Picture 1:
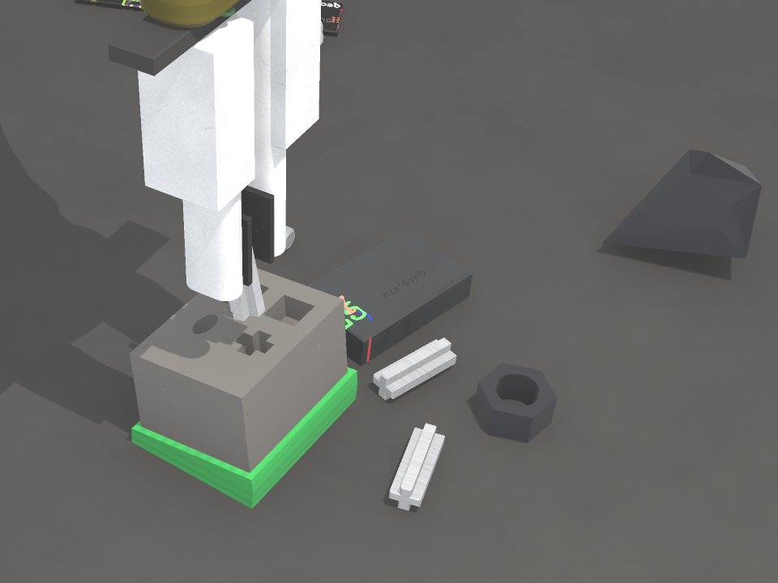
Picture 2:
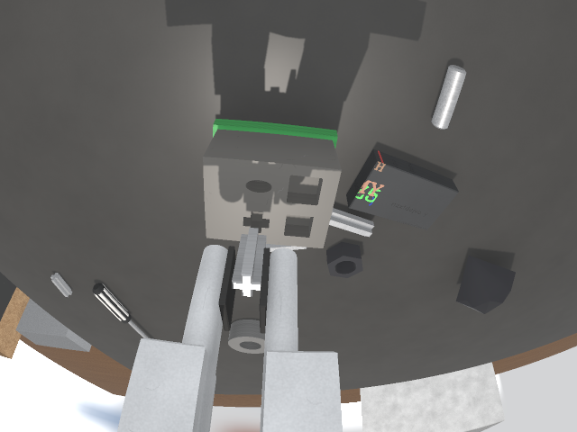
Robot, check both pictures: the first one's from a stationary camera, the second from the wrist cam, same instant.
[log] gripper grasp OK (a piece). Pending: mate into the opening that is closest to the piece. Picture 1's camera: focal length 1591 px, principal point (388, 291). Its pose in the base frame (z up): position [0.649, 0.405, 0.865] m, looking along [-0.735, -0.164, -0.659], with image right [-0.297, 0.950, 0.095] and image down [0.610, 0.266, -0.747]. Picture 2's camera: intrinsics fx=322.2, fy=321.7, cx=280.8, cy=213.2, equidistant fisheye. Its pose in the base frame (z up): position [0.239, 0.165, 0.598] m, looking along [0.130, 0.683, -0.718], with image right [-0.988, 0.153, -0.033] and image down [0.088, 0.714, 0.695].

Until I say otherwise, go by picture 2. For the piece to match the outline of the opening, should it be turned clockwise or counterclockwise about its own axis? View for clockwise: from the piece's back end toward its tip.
Clockwise

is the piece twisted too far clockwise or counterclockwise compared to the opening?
counterclockwise

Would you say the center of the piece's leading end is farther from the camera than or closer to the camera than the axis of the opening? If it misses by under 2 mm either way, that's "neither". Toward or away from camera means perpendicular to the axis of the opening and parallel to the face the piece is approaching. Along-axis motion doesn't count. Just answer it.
neither

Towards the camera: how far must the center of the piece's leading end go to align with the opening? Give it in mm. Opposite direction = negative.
-1.2

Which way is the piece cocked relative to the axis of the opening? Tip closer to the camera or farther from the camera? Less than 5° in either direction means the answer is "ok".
Farther

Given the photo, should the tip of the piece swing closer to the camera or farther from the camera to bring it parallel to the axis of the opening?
Closer

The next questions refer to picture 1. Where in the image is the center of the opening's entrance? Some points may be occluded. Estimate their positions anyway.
(254, 343)

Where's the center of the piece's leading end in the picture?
(248, 312)

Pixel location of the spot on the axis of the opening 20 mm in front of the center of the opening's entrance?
(249, 296)

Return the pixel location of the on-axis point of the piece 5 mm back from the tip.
(245, 300)

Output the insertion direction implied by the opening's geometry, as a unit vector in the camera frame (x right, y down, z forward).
[0.03, 0.80, 0.60]

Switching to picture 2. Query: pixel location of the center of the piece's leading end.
(254, 237)

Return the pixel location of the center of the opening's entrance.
(256, 222)

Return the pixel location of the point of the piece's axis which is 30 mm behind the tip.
(247, 280)

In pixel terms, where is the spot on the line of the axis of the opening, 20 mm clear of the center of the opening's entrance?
(252, 249)

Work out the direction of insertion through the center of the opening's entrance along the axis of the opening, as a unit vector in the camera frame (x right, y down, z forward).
[0.02, -0.59, 0.81]

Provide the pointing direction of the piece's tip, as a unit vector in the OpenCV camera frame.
[0.01, -0.49, 0.87]

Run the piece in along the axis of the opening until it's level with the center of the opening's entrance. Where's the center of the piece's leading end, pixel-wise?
(256, 220)

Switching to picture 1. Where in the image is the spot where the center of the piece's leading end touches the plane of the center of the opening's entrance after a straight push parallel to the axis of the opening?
(251, 341)
